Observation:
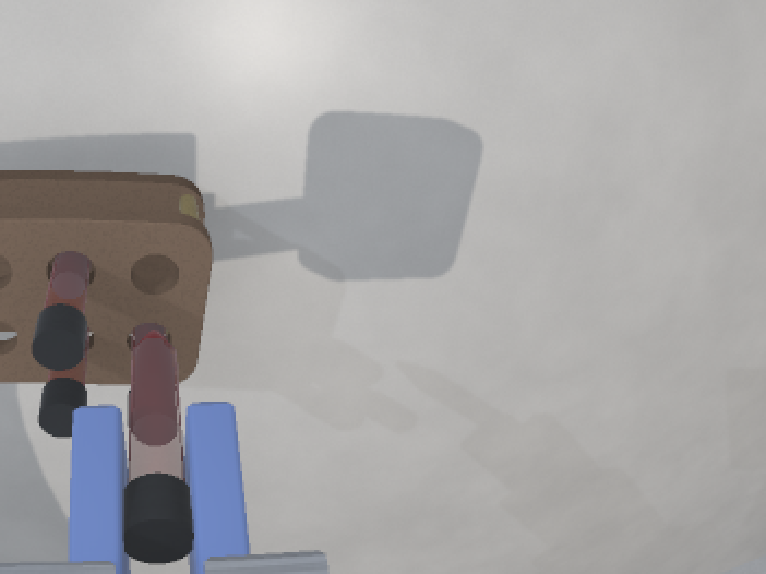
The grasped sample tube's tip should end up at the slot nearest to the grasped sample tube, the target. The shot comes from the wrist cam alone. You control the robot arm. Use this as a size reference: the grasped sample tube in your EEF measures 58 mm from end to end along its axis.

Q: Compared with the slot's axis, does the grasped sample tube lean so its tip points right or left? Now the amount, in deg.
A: 1 degree right

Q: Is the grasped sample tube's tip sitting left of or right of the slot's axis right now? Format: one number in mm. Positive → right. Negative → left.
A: -1

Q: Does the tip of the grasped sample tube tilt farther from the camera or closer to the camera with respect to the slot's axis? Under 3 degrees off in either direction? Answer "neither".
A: farther

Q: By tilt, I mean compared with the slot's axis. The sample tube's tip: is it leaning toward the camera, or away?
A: away

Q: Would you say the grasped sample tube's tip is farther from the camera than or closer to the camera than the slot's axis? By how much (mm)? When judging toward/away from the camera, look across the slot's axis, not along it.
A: 0 mm
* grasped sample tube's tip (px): (153, 334)
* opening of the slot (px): (154, 274)
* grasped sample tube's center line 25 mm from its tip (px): (154, 405)
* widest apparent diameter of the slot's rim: 49 px
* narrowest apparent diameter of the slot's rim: 41 px
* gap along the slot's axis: 26 mm
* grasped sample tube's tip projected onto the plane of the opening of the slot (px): (152, 274)
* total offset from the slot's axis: 1 mm
